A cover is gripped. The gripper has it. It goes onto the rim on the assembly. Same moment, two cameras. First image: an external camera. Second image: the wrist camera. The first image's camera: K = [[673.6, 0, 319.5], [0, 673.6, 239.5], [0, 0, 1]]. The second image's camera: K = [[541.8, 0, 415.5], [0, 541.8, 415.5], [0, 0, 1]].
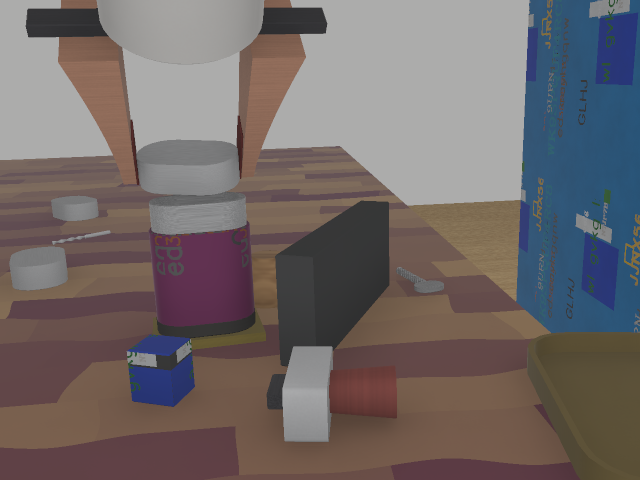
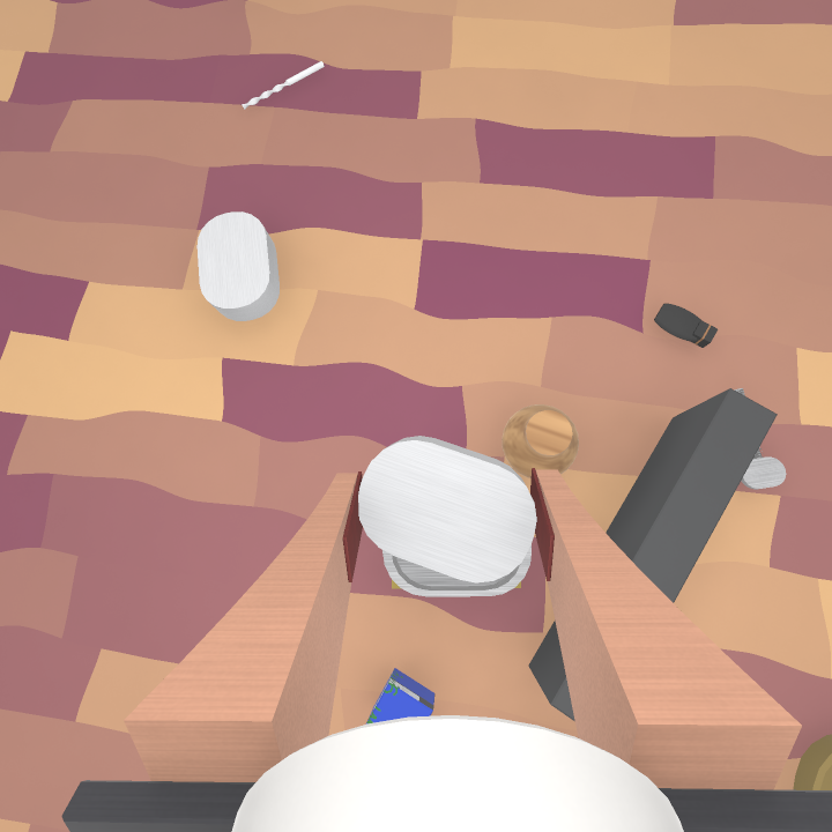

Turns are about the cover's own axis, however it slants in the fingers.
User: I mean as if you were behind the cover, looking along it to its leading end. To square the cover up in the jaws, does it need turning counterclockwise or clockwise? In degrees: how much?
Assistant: 20° counterclockwise

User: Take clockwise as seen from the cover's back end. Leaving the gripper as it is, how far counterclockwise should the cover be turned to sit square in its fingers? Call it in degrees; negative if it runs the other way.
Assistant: 20

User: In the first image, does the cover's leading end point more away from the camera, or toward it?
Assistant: Away
